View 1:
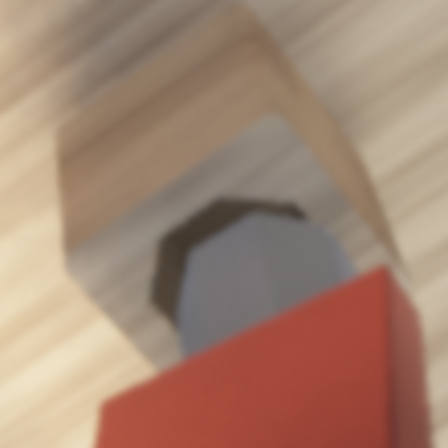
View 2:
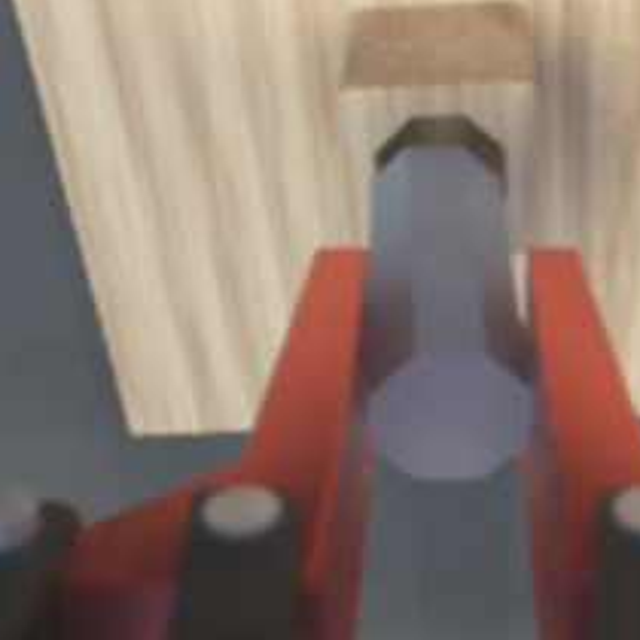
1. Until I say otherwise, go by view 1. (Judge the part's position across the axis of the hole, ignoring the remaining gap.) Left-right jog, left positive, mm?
1.9 mm
